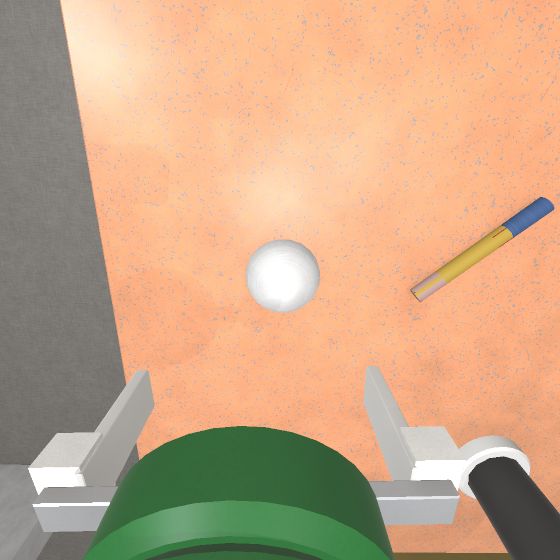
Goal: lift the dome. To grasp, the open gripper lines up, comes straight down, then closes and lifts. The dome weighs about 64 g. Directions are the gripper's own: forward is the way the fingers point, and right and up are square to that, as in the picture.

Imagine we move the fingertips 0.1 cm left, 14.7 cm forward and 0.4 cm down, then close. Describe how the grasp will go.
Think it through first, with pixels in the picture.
Open fingertips: [210, 286] and [320, 284]
Their height above the table: 2.5 cm
Way in: clear.
The fingers overlap it by 1.3 cm from their tips.
They meet a corner or a slope.
That's too steep for friction to hold.
Answer: It slips out of the fingers as they lift.

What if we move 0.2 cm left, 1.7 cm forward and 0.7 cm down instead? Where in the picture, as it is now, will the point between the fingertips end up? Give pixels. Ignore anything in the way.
[256, 375]

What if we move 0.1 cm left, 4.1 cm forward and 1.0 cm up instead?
[259, 326]

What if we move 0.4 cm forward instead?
[258, 381]

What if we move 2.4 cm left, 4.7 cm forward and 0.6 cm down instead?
[225, 345]
